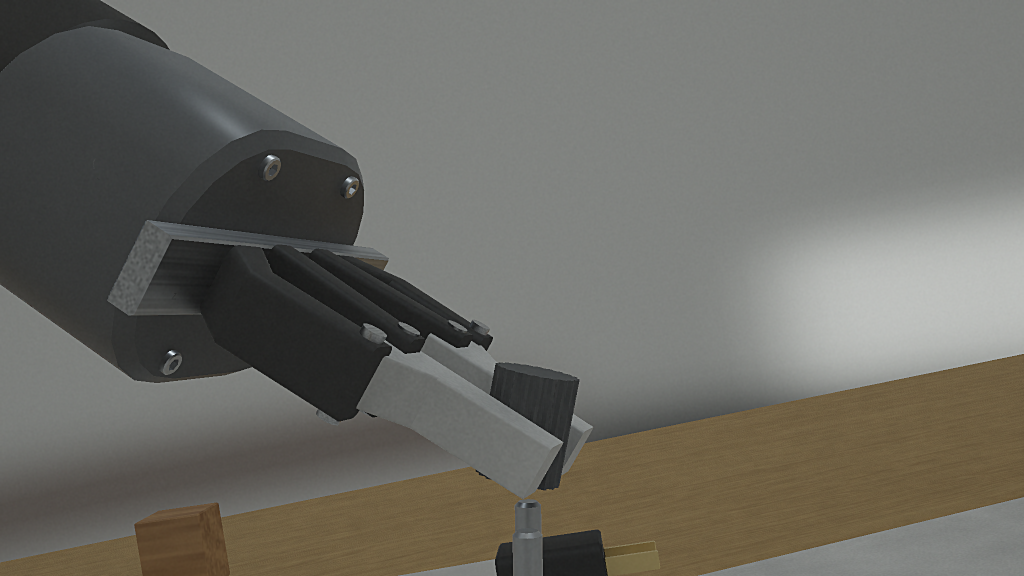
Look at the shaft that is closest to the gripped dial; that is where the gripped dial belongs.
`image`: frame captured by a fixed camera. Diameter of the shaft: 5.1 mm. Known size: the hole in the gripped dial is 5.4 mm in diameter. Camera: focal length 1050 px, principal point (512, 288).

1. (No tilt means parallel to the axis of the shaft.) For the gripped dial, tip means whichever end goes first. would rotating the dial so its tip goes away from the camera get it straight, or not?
no

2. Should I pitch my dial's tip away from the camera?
No.

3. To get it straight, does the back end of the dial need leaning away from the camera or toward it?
Away from the camera

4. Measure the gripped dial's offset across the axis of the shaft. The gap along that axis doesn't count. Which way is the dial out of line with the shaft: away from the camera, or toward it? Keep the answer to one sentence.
It is out of line toward the camera.

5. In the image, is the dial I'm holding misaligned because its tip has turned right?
No

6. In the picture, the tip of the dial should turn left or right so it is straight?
right

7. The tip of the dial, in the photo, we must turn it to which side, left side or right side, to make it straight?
right

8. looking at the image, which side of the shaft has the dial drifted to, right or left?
left

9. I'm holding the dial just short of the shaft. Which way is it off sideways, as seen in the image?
Left.
